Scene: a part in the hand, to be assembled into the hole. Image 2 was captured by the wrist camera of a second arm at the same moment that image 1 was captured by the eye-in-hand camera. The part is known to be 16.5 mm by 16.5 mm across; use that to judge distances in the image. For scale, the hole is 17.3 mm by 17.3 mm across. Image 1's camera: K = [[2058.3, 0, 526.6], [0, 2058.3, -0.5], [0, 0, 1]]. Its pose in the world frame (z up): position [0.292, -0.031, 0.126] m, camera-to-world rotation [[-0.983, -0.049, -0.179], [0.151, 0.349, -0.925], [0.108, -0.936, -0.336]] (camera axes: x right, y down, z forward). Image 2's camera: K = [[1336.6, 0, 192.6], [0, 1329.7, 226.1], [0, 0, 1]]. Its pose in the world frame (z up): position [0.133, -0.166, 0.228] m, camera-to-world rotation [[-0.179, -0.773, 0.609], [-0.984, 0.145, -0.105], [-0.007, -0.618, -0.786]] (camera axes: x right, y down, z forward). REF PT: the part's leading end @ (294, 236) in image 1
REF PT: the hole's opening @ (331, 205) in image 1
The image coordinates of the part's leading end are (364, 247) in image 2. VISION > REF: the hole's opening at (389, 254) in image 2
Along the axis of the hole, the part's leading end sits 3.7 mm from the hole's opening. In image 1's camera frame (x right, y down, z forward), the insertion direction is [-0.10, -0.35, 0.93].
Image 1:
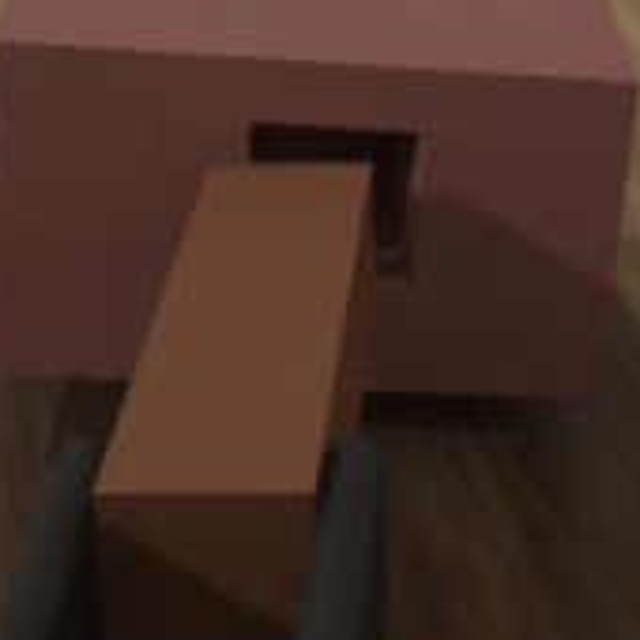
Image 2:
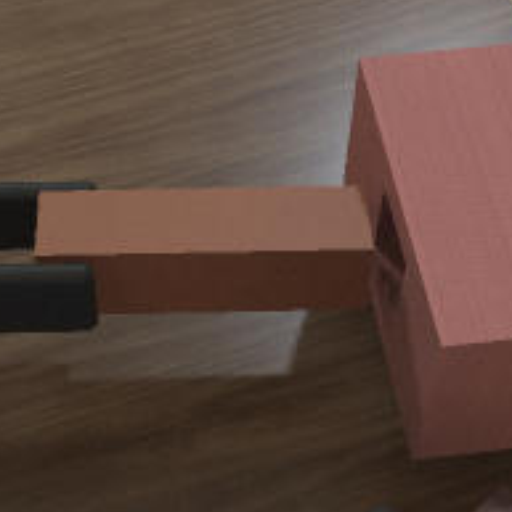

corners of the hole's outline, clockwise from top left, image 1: (253, 125), (420, 135), (406, 283), (243, 275)
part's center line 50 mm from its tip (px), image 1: (227, 508)
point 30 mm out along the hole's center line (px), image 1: (333, 349)
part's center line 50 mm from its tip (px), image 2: (96, 252)
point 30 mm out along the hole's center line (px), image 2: (228, 271)
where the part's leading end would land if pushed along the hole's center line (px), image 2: (384, 245)
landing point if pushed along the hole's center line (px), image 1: (294, 220)
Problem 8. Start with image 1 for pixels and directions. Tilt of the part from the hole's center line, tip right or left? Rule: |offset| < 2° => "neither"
right
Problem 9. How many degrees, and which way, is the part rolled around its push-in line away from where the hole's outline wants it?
6° counterclockwise.
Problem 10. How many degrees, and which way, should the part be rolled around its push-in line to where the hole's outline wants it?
6° clockwise.
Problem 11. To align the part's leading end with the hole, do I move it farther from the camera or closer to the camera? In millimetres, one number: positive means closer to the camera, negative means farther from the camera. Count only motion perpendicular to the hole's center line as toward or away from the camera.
2
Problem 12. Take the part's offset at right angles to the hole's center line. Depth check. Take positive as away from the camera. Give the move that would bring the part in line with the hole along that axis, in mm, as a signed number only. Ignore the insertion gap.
-2
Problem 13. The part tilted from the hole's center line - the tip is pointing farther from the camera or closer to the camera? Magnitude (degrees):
farther, 1°
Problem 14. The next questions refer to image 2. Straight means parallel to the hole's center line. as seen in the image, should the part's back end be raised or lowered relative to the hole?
it should be lowered.
